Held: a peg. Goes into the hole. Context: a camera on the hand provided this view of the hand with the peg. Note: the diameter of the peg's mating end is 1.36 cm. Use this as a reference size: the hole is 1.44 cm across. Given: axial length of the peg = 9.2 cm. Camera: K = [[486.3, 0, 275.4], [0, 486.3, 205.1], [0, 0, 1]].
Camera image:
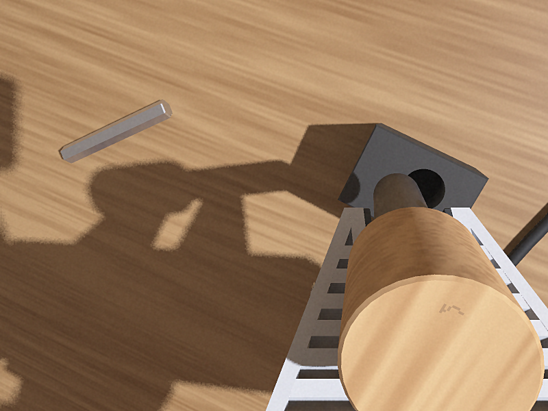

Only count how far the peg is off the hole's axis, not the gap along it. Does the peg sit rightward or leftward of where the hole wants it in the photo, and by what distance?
Leftward, 8.4 mm

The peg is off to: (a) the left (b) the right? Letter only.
a

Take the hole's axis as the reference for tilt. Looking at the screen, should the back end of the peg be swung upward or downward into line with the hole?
upward

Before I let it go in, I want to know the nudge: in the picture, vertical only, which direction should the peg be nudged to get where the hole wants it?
Down

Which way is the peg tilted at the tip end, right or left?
Left

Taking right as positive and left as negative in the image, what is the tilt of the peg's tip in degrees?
-4°

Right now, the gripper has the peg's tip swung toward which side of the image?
Left
